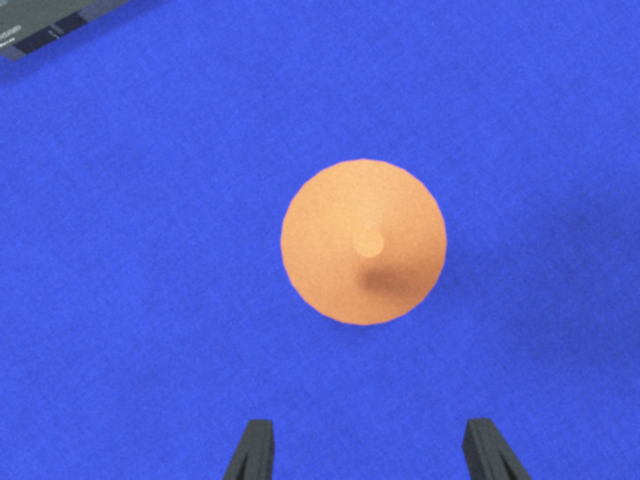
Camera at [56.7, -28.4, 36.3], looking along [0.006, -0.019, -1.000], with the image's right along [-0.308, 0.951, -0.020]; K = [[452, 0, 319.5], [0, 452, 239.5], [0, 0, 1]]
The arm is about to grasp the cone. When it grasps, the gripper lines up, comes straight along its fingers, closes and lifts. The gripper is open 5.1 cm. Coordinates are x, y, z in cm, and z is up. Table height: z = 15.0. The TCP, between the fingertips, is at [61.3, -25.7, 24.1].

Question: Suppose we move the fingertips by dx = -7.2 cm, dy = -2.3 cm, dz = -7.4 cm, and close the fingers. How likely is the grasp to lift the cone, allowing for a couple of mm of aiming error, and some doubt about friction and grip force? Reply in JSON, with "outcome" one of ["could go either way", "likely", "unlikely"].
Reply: {"outcome": "unlikely"}

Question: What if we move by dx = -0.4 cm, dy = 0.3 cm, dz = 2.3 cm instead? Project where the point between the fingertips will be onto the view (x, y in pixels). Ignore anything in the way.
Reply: [398, 466]
